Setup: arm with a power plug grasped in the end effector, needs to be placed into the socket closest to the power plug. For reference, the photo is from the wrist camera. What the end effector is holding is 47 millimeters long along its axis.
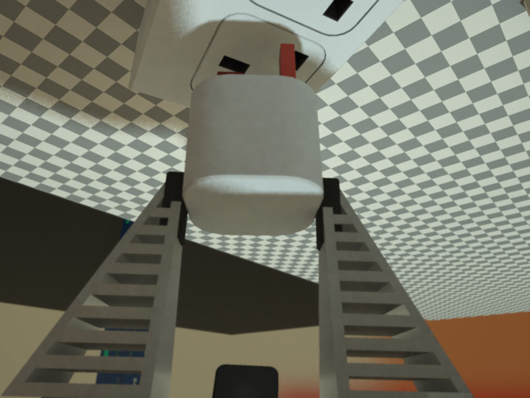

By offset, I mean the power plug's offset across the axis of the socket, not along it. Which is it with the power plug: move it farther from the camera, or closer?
Move it farther from the camera, 4.2 mm.
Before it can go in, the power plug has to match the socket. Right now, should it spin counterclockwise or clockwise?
clockwise
